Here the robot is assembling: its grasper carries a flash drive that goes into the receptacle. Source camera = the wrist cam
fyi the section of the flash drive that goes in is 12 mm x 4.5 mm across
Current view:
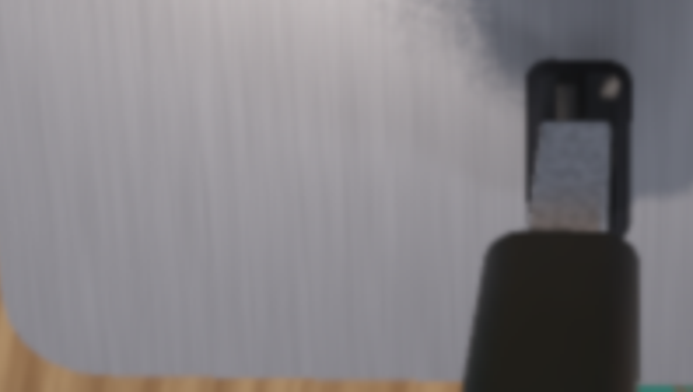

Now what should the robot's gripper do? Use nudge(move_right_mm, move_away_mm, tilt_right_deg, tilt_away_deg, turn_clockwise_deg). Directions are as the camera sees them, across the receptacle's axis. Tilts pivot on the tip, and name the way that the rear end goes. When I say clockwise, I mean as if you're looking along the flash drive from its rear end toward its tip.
nudge(-0.1, 0.2, 0, 0, 0)

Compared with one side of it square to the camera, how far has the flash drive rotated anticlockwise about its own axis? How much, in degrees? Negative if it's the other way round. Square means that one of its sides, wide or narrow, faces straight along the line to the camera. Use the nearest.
5
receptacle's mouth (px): [578, 152]
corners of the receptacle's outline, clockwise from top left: [540, 72], [617, 73], [615, 230], [541, 229]
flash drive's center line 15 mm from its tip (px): [558, 375]
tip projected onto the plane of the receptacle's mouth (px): [580, 151]
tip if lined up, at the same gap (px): [573, 199]
